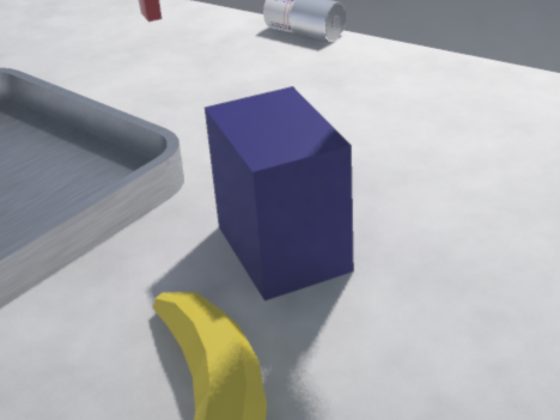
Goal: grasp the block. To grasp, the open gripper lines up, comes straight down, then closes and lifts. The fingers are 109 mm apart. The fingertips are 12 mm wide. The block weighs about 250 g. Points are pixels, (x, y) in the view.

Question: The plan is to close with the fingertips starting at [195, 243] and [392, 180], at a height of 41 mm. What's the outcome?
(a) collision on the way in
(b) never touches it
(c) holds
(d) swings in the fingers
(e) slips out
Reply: c
